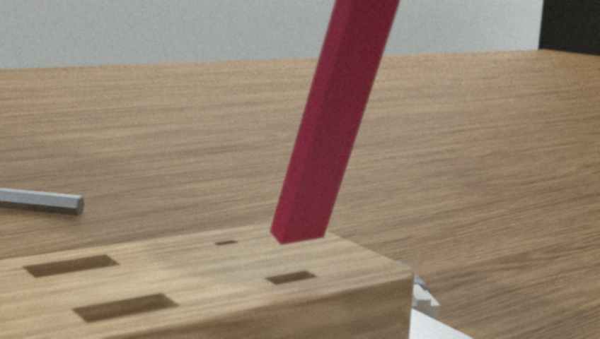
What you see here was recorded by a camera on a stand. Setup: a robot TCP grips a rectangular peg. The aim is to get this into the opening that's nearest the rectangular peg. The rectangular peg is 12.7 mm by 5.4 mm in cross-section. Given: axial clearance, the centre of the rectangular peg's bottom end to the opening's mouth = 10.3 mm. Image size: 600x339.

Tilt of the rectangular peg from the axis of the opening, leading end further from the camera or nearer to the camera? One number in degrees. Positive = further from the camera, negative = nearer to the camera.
19
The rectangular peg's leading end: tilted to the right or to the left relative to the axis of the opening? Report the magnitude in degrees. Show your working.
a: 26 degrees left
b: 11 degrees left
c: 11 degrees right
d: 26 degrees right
Leading end at (296, 237)
50 mm back along its center line: (350, 56)
If it were straight, that would be at (307, 32)
The difference has a component of 43.4 px to the right
At about 4.43 px/mm, that's 43.4 / 4.43 = 9.8 mm
Its top leans asin(9.8 / 50) = 11° that way, so its leading end points to the left
=> b
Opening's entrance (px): (291, 277)
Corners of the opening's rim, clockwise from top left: (263, 278), (306, 270), (319, 277), (275, 285)
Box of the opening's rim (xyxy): [263, 270, 319, 285]
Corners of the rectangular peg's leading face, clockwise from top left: (273, 235), (310, 229), (318, 238), (281, 245)
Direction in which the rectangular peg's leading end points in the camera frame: [-0.24, 0.83, 0.51]
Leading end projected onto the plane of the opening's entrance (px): (294, 277)
